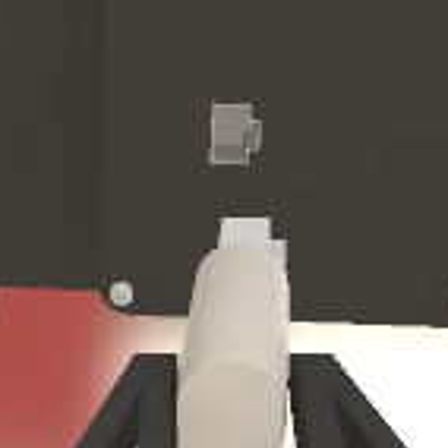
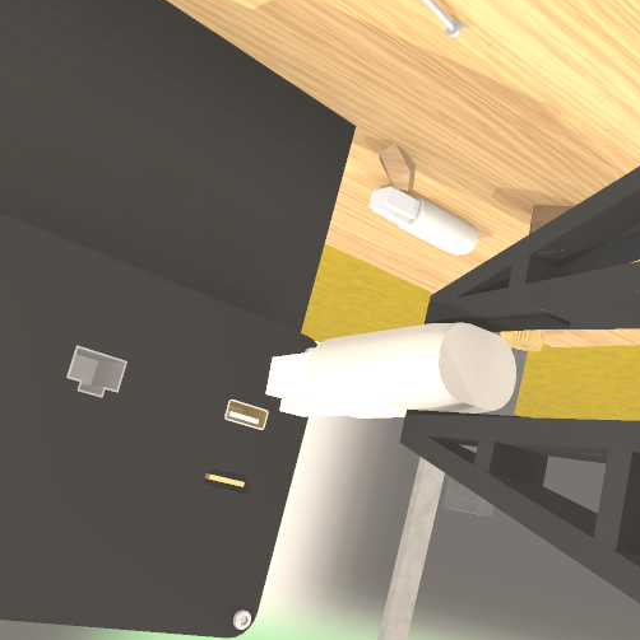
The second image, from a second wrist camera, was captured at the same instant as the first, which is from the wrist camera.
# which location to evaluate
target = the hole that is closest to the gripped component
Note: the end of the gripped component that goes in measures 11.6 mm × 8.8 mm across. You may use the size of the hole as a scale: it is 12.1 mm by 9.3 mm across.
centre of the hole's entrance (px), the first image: (230, 134)
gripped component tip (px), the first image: (245, 254)
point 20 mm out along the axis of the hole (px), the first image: (234, 158)
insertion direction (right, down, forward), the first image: [0.00, -0.22, 0.97]
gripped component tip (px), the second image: (295, 383)
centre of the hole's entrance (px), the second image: (97, 369)
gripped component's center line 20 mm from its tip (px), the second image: (366, 377)
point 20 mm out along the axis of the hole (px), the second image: (136, 372)
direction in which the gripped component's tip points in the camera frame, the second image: [-0.68, 0.06, 0.73]
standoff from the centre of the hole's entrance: 78 mm
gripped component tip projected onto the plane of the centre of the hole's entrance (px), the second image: (102, 368)
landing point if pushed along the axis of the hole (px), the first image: (227, 129)

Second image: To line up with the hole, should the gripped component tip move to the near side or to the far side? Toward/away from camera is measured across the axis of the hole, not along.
near side

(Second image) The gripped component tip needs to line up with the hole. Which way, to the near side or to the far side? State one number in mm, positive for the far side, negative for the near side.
-1

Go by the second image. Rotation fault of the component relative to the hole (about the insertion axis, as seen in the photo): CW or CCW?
CCW

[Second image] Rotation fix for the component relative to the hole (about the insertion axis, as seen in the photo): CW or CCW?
CW

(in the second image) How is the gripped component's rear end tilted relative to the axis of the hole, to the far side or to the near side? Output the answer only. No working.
near side

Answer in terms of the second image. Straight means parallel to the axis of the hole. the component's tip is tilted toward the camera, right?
no

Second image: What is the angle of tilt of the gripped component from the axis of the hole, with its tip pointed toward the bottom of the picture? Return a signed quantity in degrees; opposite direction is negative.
+5

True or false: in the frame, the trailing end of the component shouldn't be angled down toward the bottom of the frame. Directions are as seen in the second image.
False
